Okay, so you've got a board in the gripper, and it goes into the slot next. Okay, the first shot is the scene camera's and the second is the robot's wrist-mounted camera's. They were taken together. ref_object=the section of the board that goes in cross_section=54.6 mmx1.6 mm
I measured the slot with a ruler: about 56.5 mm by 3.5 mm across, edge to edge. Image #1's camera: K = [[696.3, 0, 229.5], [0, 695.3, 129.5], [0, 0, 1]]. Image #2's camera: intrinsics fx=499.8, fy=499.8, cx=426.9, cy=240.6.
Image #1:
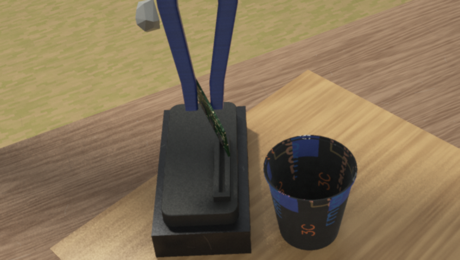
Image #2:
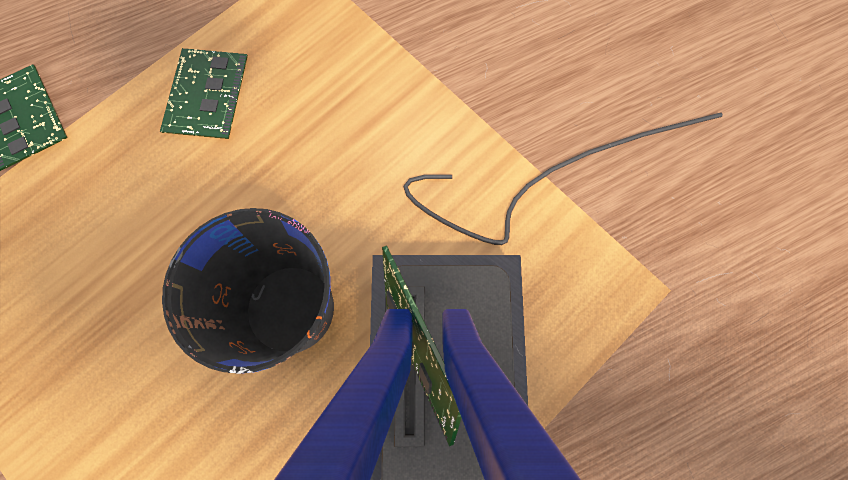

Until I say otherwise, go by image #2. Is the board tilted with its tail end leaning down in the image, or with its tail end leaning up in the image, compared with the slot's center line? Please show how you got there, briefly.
Leading end at (417, 370)
30 mm back along its center line: (418, 332)
If it were straight, that would be at (415, 368)
The difference has a component of 37.0 px up in the image
At about 3.48 px/mm, that's 37.0 / 3.48 = 10.6 mm
Its tail end leans asin(10.6 / 30) = 21° that way, so its leading end points down in the image
Answer: up
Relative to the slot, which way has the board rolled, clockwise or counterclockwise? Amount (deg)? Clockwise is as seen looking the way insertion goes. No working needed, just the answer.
counterclockwise, 24°
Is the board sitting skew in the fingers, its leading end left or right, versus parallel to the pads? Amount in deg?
left, 2°
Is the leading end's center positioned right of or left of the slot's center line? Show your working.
Leading end at (417, 370), slot at (410, 363)
Gap along the axis ≈ 35.6 mm
Pushed straight in, it lands at (418, 371)
Its miss has a component of 9.0 px right
Scale that way ≈ 2.4 px/mm
Offset = 9.0 / 2.4 = 3.8 mm
Answer: right
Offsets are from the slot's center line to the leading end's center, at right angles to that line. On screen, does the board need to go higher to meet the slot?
Yes
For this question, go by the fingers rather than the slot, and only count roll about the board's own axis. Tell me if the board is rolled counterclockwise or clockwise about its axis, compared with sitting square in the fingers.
counterclockwise
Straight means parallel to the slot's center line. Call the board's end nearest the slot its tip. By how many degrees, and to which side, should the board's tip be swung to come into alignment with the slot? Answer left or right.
2 degrees, right
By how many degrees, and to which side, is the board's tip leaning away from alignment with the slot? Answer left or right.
2 degrees, left
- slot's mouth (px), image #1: (221, 164)
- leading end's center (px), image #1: (213, 126)
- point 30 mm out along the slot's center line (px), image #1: (218, 134)
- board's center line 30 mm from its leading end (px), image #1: (208, 106)
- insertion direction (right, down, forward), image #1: [0.06, 0.74, 0.67]
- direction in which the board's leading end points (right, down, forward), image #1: [0.09, 0.46, 0.89]
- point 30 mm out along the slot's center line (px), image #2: (407, 361)
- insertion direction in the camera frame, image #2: [0.00, 0.26, 0.97]
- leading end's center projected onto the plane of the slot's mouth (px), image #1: (216, 161)
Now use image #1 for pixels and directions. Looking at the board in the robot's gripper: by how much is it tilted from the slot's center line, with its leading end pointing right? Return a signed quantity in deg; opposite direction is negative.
3
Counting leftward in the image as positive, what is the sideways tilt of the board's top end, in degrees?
3°
